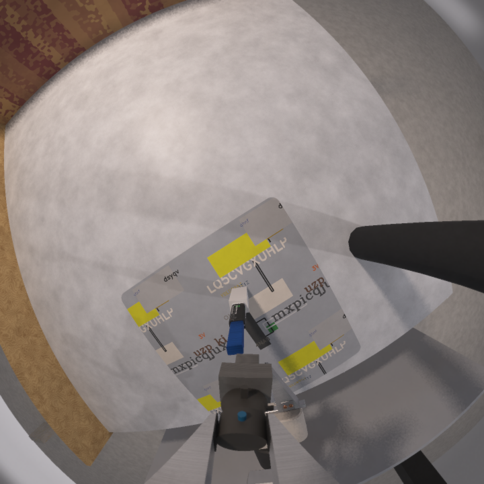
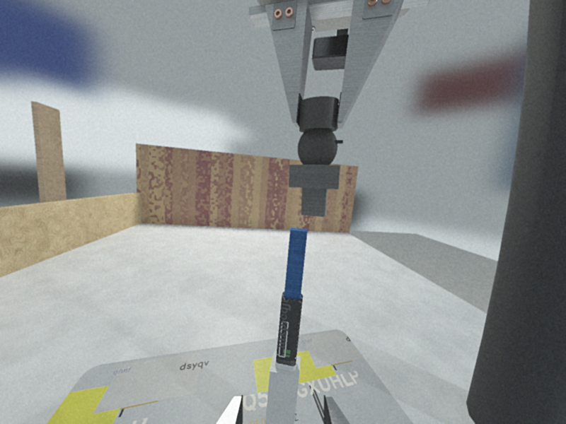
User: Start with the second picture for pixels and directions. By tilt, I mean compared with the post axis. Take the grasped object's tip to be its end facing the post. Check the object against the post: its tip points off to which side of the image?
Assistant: Right
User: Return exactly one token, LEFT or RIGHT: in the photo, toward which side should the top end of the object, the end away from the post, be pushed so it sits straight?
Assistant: RIGHT
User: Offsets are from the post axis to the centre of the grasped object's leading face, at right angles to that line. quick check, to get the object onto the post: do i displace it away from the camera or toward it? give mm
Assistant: away from the camera, 3.4 mm
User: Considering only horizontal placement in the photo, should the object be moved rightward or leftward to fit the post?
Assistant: It should be moved leftward.
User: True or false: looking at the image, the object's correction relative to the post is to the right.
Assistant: False
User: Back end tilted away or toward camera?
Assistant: toward
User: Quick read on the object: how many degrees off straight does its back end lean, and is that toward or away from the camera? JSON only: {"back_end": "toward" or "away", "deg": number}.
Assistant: {"back_end": "toward", "deg": 4}
